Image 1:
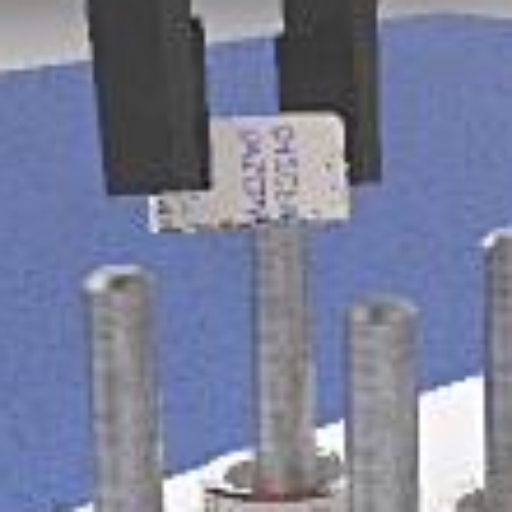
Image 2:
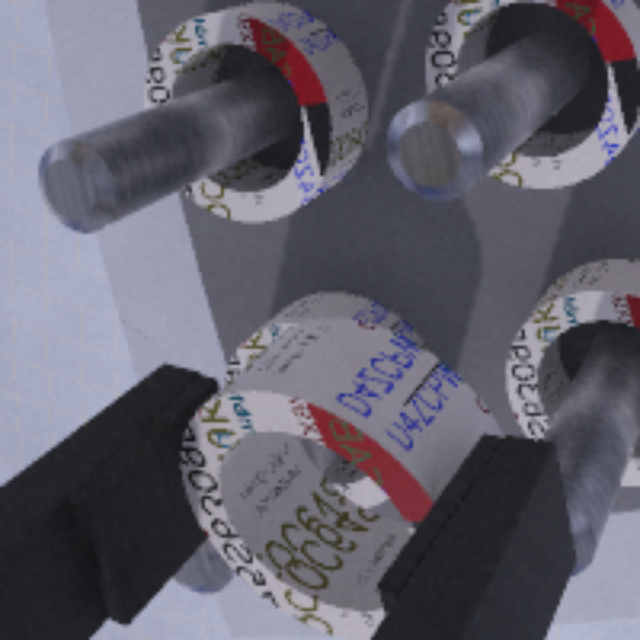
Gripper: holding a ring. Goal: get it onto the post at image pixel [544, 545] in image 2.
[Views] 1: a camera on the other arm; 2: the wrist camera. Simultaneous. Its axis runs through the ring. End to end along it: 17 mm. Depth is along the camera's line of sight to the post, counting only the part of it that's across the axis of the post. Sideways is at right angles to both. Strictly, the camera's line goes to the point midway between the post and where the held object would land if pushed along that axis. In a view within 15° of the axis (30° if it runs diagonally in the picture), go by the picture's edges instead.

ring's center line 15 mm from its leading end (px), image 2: (321, 516)
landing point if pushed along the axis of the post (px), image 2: (398, 421)
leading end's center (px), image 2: (381, 442)
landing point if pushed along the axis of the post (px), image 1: (252, 262)

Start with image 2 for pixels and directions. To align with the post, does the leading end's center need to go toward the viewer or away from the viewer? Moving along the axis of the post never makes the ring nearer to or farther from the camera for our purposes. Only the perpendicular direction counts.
away

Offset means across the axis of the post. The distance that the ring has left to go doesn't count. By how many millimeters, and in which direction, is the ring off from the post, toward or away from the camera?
4.0 mm toward the camera

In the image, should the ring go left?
No

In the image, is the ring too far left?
Yes

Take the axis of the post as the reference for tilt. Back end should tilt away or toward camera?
toward

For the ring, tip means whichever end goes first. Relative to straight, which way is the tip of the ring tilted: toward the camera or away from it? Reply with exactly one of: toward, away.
toward
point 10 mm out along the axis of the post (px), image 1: (114, 208)
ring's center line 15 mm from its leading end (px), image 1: (244, 132)
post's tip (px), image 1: (117, 270)
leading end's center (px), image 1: (250, 225)

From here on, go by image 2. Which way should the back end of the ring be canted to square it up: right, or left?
It should be canted right.

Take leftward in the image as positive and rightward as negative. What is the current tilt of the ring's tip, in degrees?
-2.0°

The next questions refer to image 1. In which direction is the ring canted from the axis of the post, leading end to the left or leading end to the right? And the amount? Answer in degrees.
right, 0.9°
